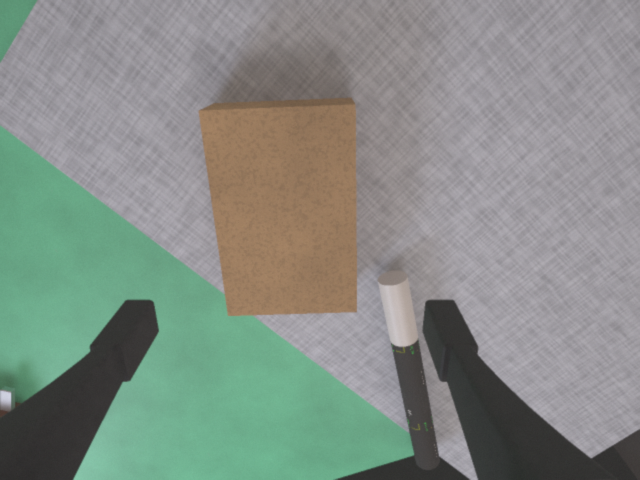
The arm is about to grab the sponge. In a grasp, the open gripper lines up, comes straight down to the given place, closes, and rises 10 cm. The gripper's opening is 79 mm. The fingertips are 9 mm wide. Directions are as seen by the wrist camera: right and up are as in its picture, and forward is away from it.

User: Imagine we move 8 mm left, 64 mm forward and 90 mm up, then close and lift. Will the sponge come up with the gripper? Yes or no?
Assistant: No

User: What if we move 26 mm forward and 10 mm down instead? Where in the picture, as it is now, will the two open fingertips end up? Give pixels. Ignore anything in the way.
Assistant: (184, 332) and (405, 332)

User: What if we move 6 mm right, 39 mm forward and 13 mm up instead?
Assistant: (209, 264) and (414, 264)

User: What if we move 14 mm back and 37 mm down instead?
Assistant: (138, 463) and (436, 464)

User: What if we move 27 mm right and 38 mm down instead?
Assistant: (248, 445) and (515, 446)

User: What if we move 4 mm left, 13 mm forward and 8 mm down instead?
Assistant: (160, 333) and (401, 333)

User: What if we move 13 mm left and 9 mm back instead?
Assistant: (98, 322) and (384, 322)
